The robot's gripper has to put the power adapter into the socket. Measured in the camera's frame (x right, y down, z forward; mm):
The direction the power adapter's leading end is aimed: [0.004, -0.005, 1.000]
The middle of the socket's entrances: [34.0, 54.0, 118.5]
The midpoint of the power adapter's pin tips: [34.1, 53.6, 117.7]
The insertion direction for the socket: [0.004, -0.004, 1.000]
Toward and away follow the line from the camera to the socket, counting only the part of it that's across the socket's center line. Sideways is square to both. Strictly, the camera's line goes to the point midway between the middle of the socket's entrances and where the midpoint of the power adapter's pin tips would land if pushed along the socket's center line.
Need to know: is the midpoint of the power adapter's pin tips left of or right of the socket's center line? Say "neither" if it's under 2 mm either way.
neither
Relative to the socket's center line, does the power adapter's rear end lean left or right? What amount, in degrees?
0 degrees
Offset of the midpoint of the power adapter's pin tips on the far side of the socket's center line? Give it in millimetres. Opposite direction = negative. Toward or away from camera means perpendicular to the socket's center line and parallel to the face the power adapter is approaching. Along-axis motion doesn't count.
0
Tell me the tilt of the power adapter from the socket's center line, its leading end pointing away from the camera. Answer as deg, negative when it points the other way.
0
